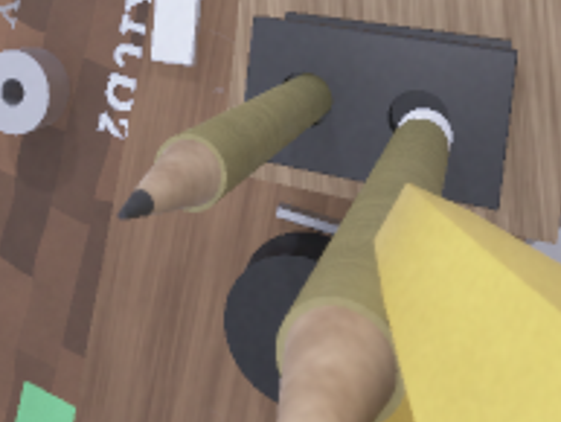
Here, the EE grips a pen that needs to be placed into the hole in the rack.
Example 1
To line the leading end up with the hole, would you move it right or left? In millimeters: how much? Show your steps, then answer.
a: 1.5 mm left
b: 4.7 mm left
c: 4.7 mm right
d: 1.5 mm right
Leading end at (425, 133), hole at (418, 119)
Gap along the axis ≈ 1.5 mm
Pushed straight in, it lands at (425, 132)
Its miss has a component of 7.3 px right
Scale that way ≈ 4.89 px/mm
Offset = 7.3 / 4.89 = 1.5 mm
So: a
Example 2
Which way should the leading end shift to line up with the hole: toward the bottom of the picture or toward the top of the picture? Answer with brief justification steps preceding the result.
Leading end at (425, 133), hole at (418, 119)
Gap along the axis ≈ 1.5 mm
Pushed straight in, it lands at (425, 132)
Its miss has a component of 12.4 px toward the bottom of the picture
Scale that way ≈ 4.63 px/mm
Offset = 12.4 / 4.63 = 2.7 mm
So: up
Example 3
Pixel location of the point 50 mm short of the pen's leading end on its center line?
(403, 190)
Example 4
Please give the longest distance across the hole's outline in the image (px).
63 px
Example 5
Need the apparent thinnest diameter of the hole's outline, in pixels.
57 px
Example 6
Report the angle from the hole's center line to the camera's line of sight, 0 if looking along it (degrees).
10°
